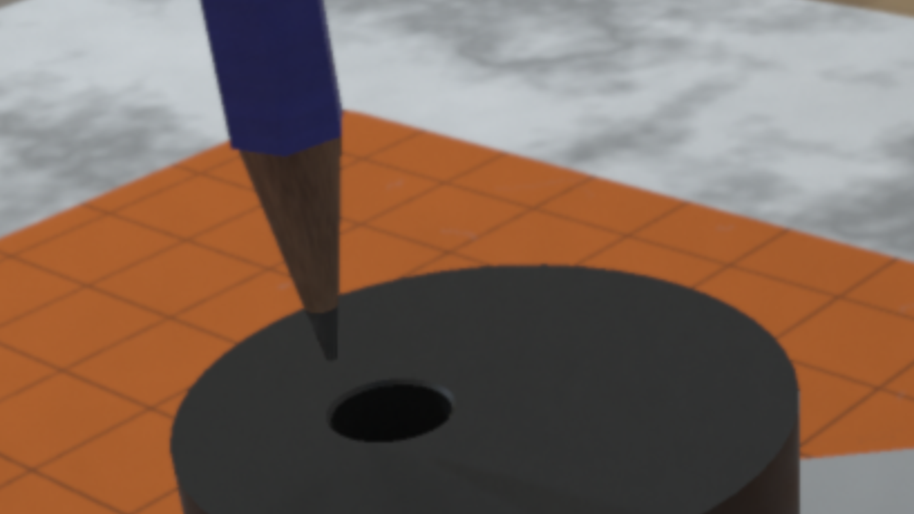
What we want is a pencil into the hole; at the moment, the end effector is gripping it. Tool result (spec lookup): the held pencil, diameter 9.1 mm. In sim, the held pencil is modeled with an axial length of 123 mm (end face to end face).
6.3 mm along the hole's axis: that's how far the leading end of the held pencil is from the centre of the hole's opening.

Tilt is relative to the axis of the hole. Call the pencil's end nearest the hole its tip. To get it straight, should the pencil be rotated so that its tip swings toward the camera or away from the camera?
Toward the camera
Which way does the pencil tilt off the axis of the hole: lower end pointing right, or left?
right
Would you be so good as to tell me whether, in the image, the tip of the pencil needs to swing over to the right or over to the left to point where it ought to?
It needs to swing 2° over to the left.
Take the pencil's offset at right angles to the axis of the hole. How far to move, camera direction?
2 mm away from the camera.
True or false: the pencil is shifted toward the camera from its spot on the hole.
True
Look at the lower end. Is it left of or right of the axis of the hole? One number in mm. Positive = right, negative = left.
-4
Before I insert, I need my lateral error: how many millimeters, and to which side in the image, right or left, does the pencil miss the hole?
4 mm, left
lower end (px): x=331, y=357
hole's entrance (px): x=391, y=409
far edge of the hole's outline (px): x=386, y=381
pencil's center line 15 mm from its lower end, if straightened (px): x=303, y=176
